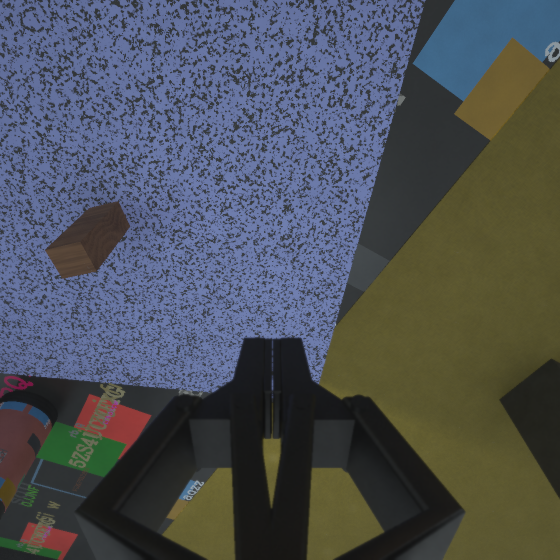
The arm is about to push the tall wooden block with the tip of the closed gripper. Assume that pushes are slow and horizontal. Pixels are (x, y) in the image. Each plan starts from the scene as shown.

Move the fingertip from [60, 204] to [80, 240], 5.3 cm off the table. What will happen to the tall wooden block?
It starts to tip over.

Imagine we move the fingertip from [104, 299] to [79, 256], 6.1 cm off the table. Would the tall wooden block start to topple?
Yes.
